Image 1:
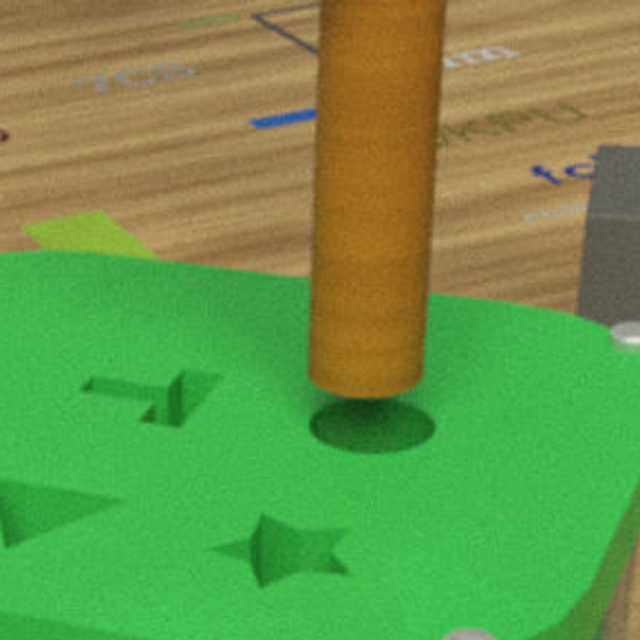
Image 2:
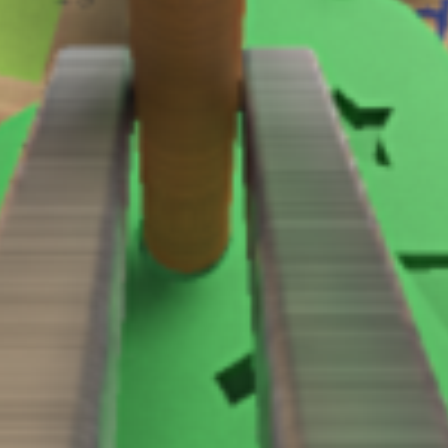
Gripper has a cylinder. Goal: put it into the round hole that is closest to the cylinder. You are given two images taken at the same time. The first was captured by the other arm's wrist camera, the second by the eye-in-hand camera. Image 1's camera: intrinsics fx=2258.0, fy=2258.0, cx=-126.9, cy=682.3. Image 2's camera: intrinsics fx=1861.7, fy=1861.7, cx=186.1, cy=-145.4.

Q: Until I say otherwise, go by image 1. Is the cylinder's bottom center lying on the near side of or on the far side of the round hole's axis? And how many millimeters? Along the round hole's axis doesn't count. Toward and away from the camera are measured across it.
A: far side, 0.4 mm

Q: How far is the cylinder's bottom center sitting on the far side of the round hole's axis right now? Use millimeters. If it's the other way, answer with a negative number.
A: 0.4

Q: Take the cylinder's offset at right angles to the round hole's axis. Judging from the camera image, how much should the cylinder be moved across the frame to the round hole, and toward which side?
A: 0.8 mm toward the right

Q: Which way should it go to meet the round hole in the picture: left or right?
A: Right

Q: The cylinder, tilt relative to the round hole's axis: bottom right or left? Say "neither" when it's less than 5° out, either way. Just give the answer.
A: neither
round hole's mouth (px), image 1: [371, 425]
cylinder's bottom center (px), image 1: [364, 372]
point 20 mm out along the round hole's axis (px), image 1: [383, 194]
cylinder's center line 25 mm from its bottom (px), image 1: [379, 70]
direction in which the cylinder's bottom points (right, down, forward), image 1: [0.07, 0.84, 0.54]
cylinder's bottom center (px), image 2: [186, 229]
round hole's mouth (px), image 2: [183, 234]
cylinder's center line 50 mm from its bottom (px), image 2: [186, 58]
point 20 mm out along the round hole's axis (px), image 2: [183, 178]
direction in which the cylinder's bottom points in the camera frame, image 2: [0.00, 0.47, 0.88]
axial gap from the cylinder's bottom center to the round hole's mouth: 4.6 mm
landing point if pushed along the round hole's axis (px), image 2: [186, 242]
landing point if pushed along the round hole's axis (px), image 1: [362, 423]

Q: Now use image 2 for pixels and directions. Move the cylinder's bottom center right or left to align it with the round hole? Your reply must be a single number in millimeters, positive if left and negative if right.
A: 0.3

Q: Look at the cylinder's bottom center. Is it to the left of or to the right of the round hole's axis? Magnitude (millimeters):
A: right, 0.3 mm

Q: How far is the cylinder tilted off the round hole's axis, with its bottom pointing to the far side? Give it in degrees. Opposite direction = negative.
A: 0

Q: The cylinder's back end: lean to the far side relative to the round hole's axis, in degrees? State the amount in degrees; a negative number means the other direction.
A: 0
